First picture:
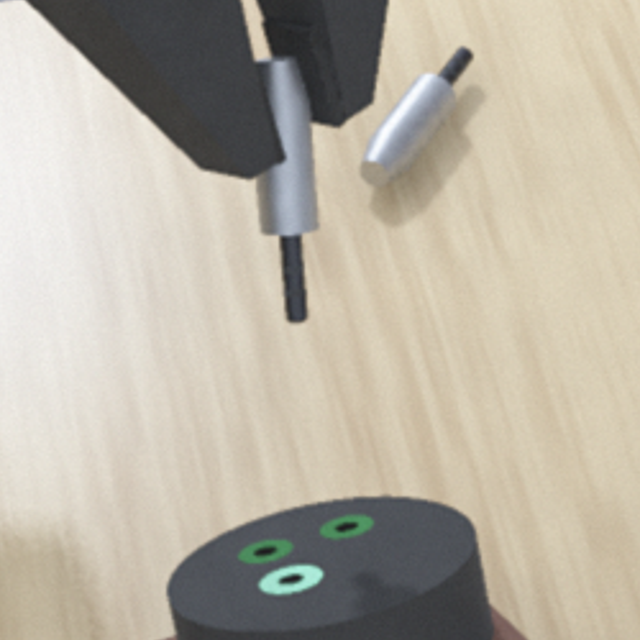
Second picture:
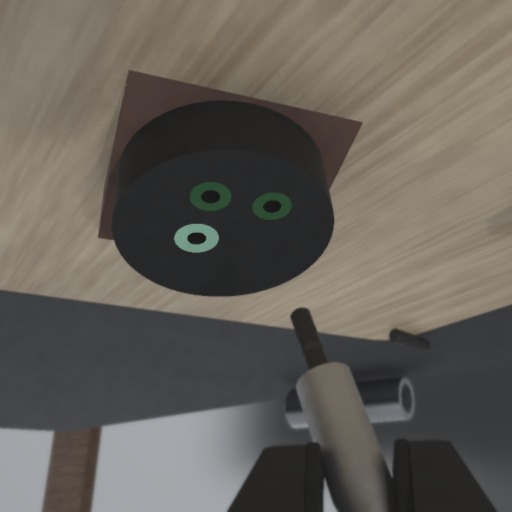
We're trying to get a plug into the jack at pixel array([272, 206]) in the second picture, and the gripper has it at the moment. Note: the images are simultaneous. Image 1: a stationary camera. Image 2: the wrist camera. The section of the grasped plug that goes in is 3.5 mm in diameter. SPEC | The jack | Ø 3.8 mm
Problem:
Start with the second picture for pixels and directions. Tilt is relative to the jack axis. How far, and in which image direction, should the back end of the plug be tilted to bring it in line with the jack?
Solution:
10° to the left
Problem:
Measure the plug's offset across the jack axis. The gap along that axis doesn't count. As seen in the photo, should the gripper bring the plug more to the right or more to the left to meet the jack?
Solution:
It should bring it more to the left.
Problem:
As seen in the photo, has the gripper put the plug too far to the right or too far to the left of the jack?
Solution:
It has put it too far to the right.
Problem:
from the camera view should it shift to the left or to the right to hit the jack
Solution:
to the left
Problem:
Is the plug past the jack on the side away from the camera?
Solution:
No
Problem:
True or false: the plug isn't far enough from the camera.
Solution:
True
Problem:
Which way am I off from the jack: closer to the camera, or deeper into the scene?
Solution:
Closer to the camera.
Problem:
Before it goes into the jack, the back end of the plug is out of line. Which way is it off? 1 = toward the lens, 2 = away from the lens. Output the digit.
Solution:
1
